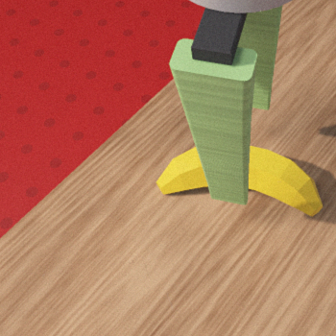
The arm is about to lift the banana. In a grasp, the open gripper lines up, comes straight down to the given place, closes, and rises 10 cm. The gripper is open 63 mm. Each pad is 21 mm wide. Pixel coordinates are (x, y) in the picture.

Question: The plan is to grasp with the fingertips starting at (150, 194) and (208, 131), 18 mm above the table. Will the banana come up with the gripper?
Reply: No
